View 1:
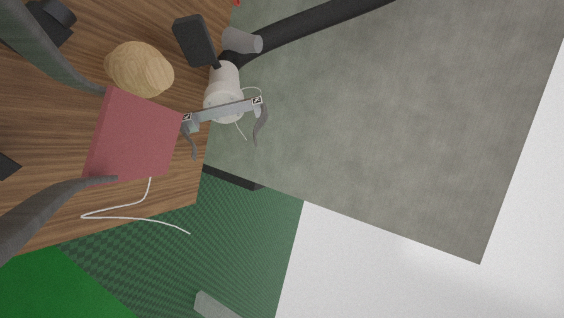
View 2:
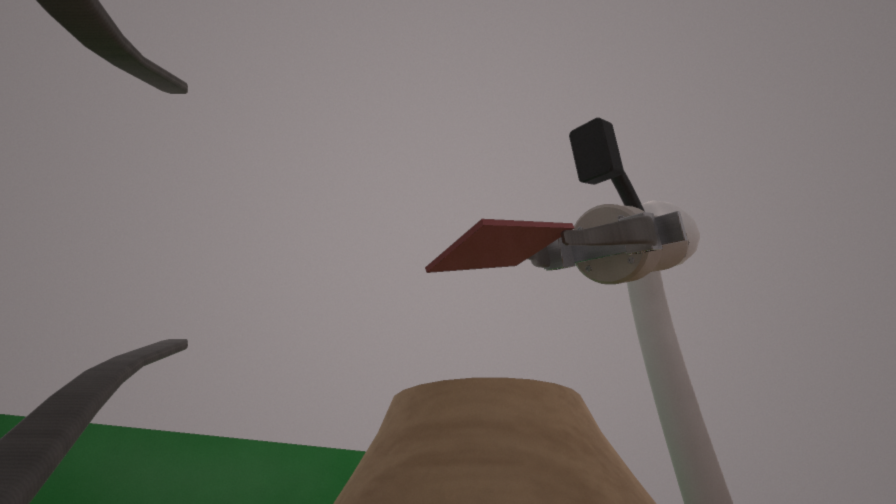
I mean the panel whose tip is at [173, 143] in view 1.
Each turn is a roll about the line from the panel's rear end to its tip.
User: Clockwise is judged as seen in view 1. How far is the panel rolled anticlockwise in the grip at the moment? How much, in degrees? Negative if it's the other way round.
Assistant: -16.2
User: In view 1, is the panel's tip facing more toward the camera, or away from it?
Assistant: Away
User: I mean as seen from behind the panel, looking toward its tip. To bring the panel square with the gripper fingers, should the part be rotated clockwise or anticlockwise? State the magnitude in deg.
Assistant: 16.2 degrees anticlockwise
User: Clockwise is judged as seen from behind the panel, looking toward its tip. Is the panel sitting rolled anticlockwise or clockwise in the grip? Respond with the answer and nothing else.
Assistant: Clockwise
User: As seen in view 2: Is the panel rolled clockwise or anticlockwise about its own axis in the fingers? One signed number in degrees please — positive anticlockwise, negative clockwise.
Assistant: 16.2
